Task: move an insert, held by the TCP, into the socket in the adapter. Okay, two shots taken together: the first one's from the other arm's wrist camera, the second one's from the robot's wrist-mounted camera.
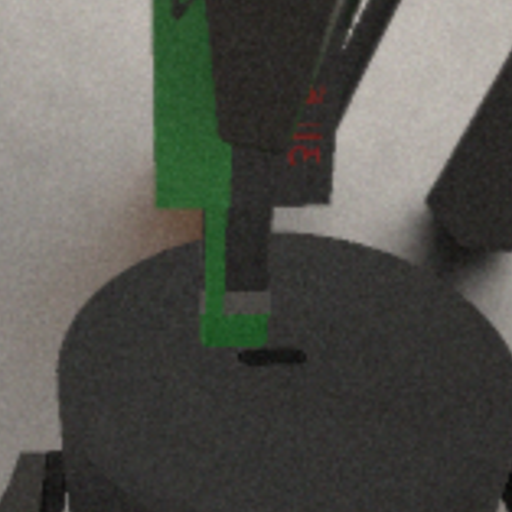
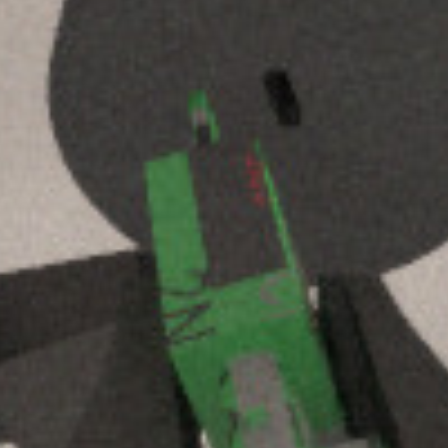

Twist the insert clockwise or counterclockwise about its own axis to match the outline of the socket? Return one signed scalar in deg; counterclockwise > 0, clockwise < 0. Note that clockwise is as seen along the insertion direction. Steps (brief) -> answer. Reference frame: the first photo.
Across its tip, its midline runs from [200, 342] to [266, 341]
Matched to the socket, that would run from [200, 343] to [266, 341]
So it's rolled about 1° clockwise
Answer: 1

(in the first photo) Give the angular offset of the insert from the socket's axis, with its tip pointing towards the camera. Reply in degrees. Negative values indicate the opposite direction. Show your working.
If it were straight, the insert would be seen about 49° from end-on
It's seen about 57° from end-on
Its tail end leans 57 - 49 = 8° away from the camera, so its tip points towards the camera
Answer: 8

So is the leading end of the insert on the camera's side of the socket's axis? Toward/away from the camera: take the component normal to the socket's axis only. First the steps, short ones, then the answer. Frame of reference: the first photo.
The first photo: tip at [233, 342], socket at [272, 356]
The second photo: tip at [204, 117], socket at [282, 98]
Let g be the gap along the axis, d the offset away from the first photo's camera, and s the offset to the right in the first photo
s ≈ -4.3 mm
In the first photo it looks 1.2 mm out along the axis: 0.75 g + 0.66 d + 0.02 s = 1.2
In the second photo it looks -8.1 mm across the axis (right is positive): 0.99 d + 0.13 s = -8.1
Solving: g = 8.4 mm, d = -7.6 mm
Answer: yes

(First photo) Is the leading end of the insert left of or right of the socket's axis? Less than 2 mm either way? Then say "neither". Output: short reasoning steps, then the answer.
Tip at [233, 342], socket at [272, 356]
Gap along the axis ≈ 8.4 mm
Pushed straight in, it lands at [230, 399]
Its miss has a component of 38.8 px left
Scale that way ≈ 8.99 px/mm
Offset = 38.8 / 8.99 = 4.3 mm
Answer: left

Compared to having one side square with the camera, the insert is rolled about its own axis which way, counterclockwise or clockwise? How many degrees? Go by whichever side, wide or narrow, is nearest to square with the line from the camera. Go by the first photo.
counterclockwise, 5°

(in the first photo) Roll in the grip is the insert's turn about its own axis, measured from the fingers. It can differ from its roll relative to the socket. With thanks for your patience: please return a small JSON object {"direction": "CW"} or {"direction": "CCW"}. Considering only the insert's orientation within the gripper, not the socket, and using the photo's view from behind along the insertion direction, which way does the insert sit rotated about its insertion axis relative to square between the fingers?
{"direction": "CCW"}

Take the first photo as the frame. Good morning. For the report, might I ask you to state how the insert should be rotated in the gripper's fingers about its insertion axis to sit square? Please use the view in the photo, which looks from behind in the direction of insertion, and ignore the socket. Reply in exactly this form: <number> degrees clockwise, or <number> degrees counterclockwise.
20 degrees clockwise

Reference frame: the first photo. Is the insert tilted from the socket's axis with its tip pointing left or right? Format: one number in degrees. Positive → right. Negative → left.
2

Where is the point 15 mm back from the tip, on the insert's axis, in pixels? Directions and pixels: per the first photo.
[237, 213]

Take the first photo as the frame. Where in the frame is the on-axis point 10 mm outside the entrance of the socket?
[278, 288]

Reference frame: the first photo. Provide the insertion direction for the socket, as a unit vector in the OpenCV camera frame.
[0.03, 0.77, 0.64]

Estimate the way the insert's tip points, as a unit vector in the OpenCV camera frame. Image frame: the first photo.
[0.03, 0.85, 0.52]

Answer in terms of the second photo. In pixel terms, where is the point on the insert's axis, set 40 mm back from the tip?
[257, 371]

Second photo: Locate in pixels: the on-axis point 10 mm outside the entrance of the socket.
[283, 151]

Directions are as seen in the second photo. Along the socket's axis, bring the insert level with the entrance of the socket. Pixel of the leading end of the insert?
[206, 74]
